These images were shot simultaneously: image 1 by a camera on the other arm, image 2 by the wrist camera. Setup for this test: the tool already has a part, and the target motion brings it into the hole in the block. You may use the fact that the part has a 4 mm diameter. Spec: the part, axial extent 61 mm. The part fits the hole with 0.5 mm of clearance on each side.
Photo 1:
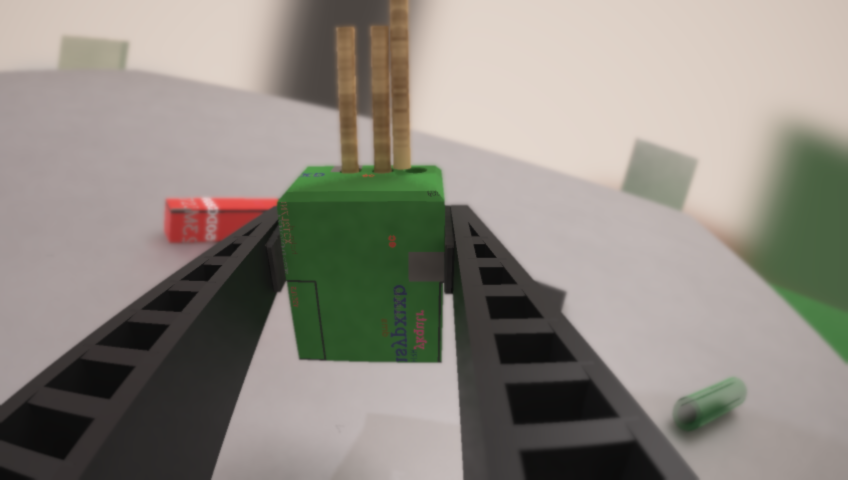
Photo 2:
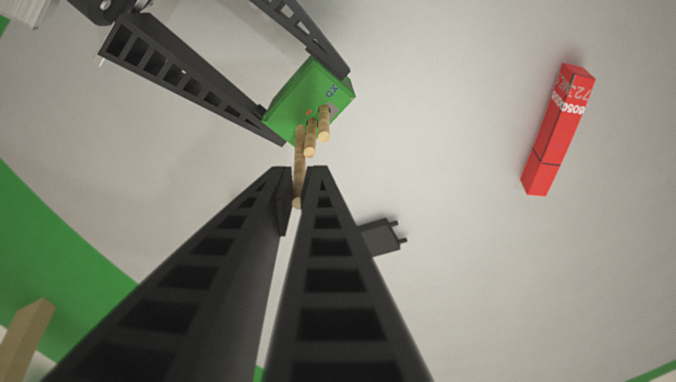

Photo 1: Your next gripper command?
Swing the part's back end 3° towards the camera, pivoting on its tip. Move the part 3 mm right and 2 mm away from the camera. Then guide it straight in.
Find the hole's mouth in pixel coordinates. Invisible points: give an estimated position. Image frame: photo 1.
(415, 170)
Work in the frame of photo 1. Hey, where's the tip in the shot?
(402, 167)
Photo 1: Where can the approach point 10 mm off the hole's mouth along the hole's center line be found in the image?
(415, 126)
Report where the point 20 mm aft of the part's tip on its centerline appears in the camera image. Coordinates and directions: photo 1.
(400, 77)
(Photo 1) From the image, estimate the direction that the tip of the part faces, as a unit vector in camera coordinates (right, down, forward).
[0.01, 0.94, 0.35]
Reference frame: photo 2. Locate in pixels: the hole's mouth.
(300, 136)
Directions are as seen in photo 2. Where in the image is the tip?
(300, 128)
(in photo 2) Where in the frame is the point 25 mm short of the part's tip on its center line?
(300, 152)
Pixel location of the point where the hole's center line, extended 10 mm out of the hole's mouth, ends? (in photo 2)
(299, 144)
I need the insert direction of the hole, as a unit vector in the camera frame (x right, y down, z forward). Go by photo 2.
[-0.04, -0.46, 0.88]
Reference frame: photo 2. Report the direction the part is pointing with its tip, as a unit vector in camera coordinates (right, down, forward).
[-0.09, -0.49, 0.87]
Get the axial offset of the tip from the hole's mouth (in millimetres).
1
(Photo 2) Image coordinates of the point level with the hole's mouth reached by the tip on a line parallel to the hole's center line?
(300, 127)
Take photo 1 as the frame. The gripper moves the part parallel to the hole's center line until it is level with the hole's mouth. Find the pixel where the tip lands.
(402, 173)
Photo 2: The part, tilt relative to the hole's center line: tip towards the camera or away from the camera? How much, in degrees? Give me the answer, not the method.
1° towards
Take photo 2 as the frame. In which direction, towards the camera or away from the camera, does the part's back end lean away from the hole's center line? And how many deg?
1° away
